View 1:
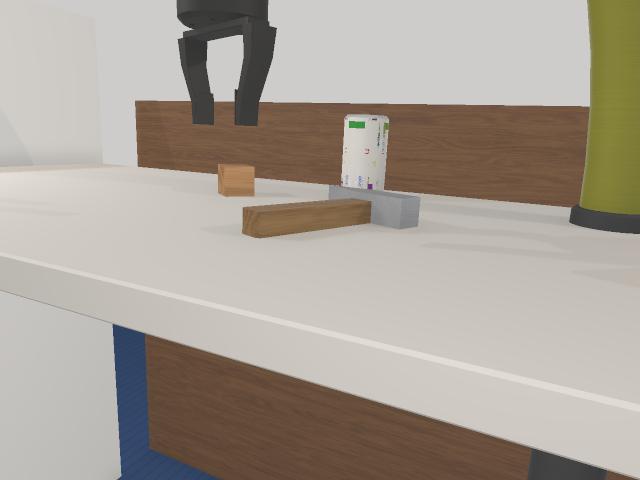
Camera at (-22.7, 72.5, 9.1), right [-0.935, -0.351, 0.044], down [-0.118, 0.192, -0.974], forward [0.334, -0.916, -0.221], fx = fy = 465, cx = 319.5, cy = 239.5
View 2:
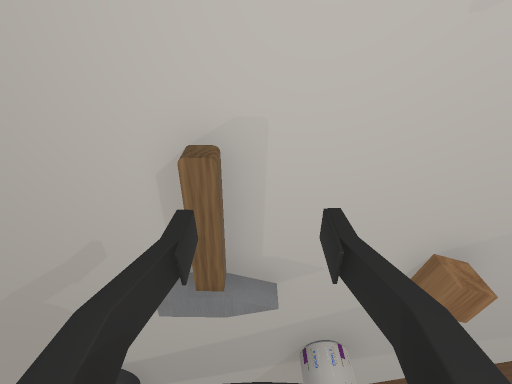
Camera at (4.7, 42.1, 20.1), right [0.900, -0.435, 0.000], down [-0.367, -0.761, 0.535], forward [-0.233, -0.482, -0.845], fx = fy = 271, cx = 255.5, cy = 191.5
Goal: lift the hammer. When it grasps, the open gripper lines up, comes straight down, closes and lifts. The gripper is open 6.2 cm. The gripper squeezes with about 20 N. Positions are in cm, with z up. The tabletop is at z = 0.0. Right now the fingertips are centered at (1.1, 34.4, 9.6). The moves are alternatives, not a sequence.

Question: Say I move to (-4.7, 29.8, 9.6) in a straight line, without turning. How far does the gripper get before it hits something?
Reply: All the way

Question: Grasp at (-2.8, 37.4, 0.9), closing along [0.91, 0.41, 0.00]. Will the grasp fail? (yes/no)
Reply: yes

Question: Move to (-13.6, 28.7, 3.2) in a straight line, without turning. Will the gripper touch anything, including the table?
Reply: No.

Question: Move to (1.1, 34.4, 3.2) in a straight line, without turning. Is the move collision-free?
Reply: Yes
